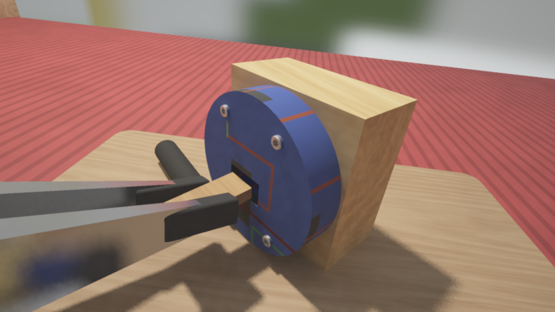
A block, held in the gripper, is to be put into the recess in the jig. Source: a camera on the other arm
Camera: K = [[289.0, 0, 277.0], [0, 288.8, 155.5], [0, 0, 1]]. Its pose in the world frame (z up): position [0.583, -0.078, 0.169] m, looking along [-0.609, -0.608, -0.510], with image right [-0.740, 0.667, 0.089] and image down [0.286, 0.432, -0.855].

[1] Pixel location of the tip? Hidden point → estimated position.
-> (242, 184)

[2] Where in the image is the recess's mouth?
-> (244, 184)

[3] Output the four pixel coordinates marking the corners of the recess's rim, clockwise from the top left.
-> (231, 163), (259, 185), (257, 207), (230, 184)

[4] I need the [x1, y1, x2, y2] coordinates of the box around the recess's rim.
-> [230, 163, 259, 207]

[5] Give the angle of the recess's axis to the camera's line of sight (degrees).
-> 61°

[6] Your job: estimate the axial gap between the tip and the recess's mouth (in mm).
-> 0.3 mm

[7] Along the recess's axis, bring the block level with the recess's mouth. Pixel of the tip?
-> (242, 184)

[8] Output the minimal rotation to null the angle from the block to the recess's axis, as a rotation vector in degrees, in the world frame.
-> [0, -4, 0]

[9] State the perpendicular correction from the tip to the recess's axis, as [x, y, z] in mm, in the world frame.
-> [0.0, 0.9, 0.5]

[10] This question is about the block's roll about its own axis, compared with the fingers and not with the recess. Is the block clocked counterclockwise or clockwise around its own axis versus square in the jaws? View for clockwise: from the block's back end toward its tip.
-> clockwise

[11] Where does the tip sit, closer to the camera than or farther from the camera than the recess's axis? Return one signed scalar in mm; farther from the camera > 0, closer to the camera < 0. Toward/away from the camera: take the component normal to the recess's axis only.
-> 1.0
